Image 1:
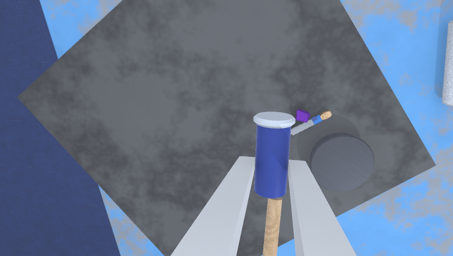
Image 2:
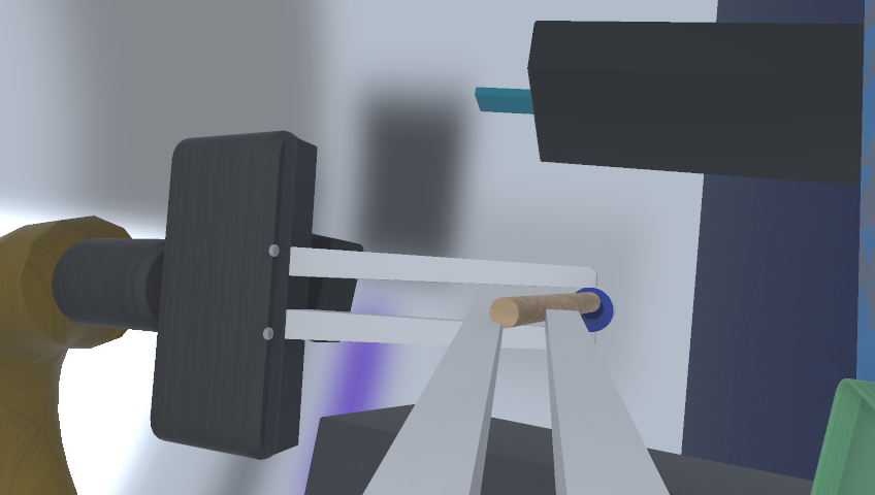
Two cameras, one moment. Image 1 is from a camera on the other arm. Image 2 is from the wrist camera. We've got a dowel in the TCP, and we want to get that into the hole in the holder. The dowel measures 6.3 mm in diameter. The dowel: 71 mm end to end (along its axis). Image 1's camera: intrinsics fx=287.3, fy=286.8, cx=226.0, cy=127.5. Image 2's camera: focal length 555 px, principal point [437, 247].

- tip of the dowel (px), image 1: [275, 197]
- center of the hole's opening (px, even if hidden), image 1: [269, 190]
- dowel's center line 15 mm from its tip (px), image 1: [272, 230]
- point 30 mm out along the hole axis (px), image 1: [266, 246]
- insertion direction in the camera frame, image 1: [0.01, -0.96, -0.29]
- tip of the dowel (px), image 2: [590, 302]
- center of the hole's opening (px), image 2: [590, 309]
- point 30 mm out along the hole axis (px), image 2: [587, 312]
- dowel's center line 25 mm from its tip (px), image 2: [568, 304]
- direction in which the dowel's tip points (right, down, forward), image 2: [0.48, 0.06, 0.87]
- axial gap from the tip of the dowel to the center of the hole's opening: 3.3 mm
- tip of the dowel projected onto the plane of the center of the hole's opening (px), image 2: [590, 301]
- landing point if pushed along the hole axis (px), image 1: [275, 191]

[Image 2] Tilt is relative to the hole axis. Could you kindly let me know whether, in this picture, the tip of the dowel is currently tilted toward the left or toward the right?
The tip is tilted toward the right.

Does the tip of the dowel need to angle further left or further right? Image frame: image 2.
Further left

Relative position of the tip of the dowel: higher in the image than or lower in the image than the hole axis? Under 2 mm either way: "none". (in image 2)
higher

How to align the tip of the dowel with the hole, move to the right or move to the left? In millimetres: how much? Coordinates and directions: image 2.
0.1 mm left

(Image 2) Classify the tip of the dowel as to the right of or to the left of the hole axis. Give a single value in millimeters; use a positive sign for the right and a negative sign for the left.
0.1

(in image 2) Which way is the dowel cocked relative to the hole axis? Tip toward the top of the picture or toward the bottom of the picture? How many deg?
1 degree up
